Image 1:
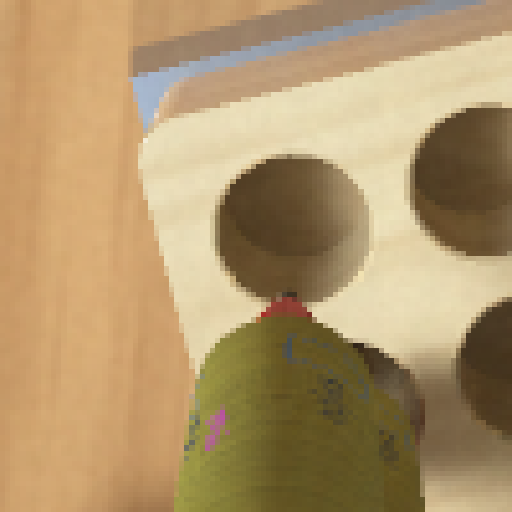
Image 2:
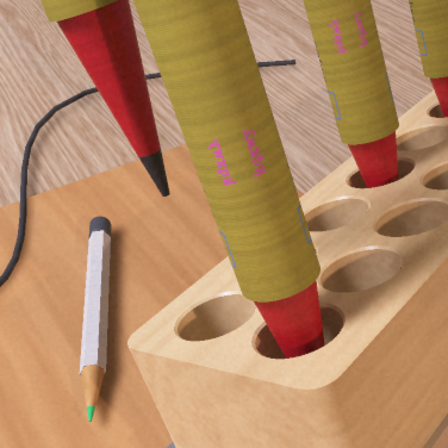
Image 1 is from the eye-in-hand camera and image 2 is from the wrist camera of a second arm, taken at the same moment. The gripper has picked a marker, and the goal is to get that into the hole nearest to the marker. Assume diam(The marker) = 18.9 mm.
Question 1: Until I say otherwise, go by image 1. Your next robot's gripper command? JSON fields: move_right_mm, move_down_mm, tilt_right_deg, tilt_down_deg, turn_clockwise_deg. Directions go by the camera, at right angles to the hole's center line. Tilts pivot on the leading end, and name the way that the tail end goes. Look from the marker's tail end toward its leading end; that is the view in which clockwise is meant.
{"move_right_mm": 0.7, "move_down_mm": -0.5, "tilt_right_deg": 0, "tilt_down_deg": 0, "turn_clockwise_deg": 0}
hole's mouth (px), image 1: [294, 231]
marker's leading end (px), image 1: [287, 297]
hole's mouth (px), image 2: [215, 315]
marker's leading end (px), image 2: [166, 195]
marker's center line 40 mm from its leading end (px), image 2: [100, 28]
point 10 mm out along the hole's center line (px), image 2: [202, 282]
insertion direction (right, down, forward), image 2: [0.29, 0.84, 0.46]
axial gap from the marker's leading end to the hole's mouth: 35 mm
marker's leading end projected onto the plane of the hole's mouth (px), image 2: [214, 316]
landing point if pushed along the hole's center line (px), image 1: [289, 235]
